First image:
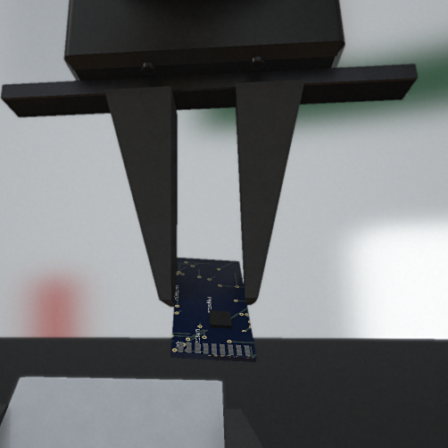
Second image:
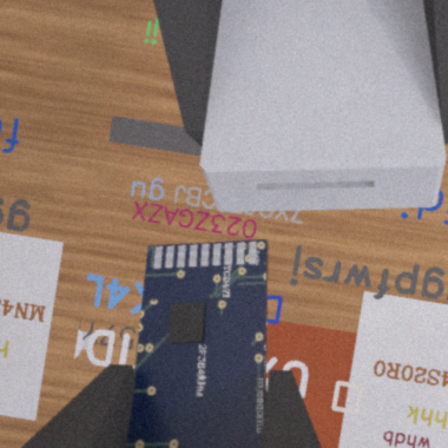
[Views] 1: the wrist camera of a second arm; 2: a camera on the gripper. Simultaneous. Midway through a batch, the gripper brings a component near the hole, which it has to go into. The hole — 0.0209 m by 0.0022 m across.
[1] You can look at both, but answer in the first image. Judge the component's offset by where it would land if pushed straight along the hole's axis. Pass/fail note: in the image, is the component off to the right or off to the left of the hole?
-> Off to the right
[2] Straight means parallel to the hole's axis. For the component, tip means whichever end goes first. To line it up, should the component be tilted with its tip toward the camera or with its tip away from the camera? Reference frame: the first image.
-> Tilt it 9° with its tip away from the camera.
